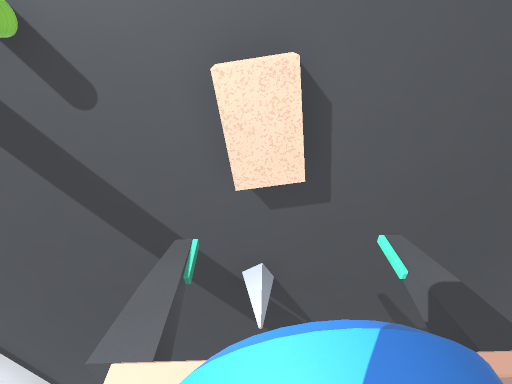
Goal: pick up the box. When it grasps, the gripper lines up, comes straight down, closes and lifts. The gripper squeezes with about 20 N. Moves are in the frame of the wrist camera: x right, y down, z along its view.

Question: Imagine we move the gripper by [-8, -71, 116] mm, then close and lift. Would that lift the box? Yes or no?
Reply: No

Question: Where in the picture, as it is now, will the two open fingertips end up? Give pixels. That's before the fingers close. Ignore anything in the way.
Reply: [218, 136] and [308, 135]

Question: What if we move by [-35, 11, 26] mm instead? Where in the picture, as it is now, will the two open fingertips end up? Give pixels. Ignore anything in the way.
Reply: [145, 252] and [292, 249]

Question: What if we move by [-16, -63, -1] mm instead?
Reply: [161, 99] and [341, 97]

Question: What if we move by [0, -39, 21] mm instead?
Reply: [207, 160] and [359, 158]

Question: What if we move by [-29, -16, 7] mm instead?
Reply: [140, 204] and [309, 201]

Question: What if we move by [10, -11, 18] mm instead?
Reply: [225, 213] and [380, 210]

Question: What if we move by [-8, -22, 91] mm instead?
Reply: [214, 192] and [315, 190]

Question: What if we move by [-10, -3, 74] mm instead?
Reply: [207, 217] and [316, 215]
